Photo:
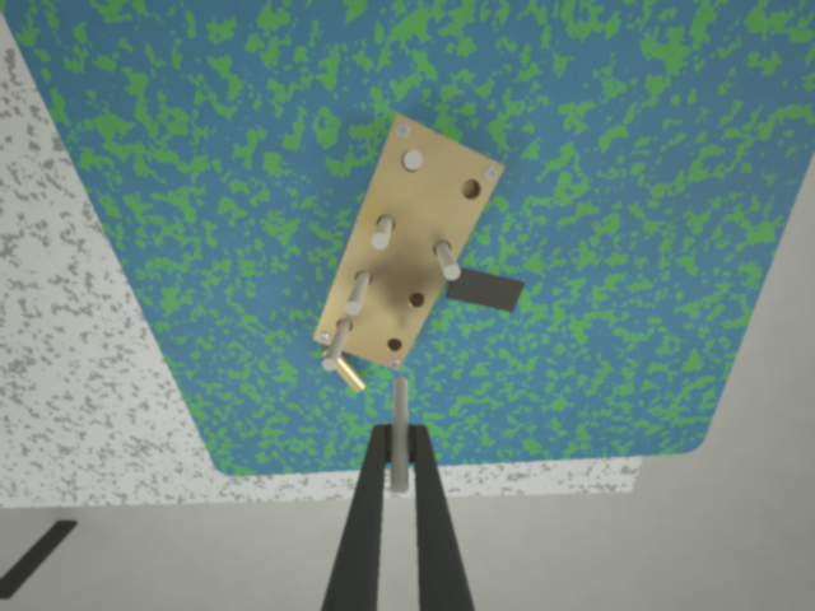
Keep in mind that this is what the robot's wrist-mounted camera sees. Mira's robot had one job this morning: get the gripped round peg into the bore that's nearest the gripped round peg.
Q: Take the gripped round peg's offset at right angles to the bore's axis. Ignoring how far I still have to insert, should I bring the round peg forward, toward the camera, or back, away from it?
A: I should bring it forward.

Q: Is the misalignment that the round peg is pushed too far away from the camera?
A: Yes

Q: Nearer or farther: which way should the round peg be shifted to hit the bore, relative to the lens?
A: Nearer

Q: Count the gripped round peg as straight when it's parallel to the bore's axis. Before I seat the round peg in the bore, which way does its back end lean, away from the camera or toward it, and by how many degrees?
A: Away from the camera, by 2 degrees.

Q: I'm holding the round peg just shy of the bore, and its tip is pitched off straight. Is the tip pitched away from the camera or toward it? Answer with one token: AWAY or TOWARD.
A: TOWARD

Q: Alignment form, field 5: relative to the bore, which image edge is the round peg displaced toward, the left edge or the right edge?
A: Right edge
